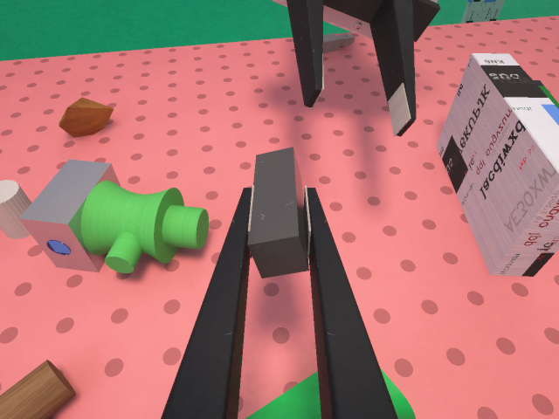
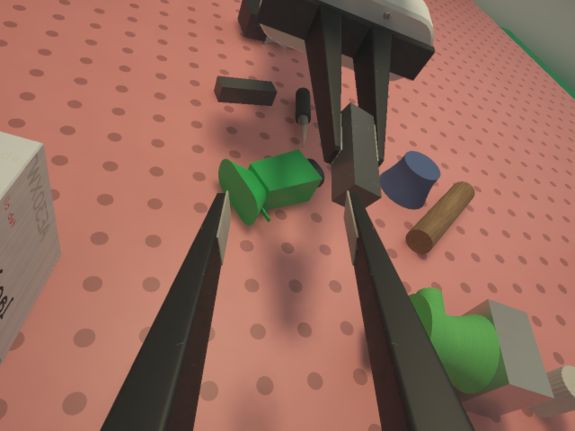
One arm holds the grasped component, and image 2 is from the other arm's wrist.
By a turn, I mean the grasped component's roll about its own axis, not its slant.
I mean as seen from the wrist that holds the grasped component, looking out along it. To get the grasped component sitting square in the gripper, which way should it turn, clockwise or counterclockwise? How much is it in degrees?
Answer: 14 deg clockwise
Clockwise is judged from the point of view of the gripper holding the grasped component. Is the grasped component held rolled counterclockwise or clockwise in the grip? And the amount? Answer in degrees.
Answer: 14 deg counterclockwise
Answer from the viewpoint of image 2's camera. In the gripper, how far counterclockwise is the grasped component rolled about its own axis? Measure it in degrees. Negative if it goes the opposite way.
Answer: -14
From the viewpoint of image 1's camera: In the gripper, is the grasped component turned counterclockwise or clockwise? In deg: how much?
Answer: 14 deg counterclockwise
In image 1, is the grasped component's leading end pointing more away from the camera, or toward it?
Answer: away
